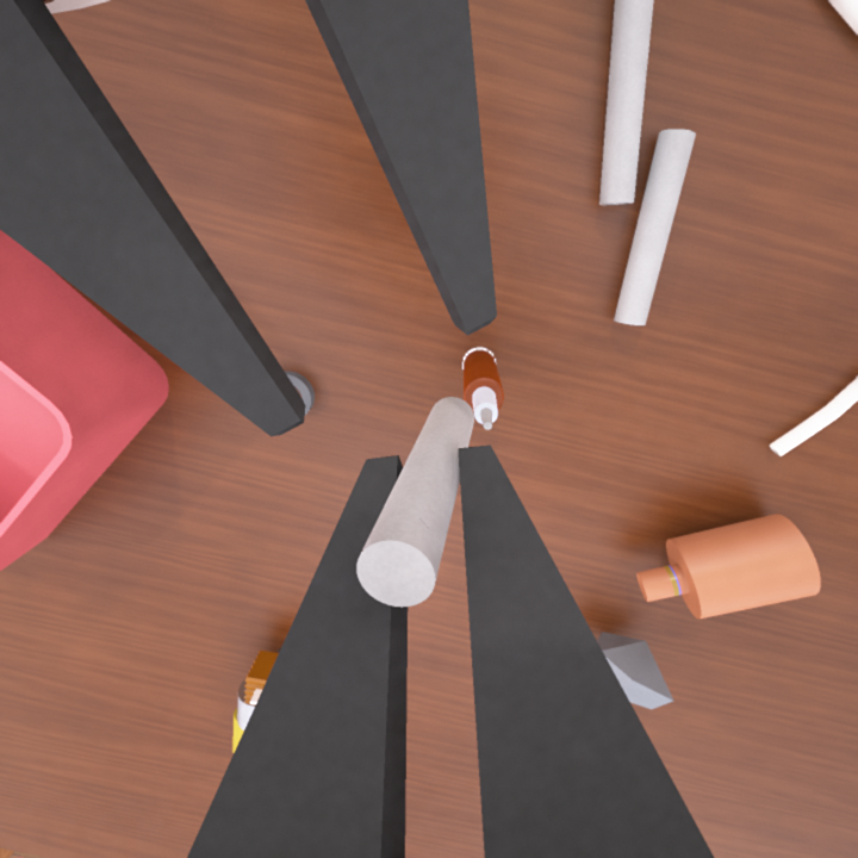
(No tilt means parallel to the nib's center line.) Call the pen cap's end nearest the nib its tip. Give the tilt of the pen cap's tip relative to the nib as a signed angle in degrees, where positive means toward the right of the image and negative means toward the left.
+6°
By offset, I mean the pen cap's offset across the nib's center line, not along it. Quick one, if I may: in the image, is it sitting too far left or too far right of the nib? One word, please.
left
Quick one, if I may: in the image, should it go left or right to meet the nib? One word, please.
right
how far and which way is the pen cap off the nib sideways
8.3 mm left
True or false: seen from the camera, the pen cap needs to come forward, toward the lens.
False
